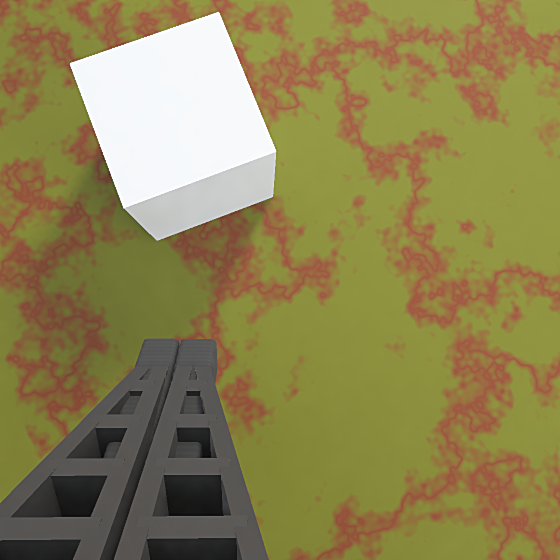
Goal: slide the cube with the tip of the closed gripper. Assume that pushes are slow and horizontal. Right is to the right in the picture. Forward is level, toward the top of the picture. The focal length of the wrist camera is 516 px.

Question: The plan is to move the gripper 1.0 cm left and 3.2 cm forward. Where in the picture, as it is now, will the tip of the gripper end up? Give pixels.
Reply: (136, 192)

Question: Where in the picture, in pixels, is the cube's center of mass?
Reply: (184, 138)

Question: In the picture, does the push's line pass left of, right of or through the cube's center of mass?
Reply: Left of it

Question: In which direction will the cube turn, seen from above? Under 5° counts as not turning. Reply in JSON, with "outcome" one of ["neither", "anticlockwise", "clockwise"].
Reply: {"outcome": "clockwise"}

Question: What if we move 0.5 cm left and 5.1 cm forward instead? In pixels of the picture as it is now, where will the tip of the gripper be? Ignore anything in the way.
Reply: (160, 98)

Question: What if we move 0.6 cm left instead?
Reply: (149, 353)

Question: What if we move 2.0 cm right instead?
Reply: (287, 353)

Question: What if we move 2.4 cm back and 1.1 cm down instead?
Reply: (186, 471)
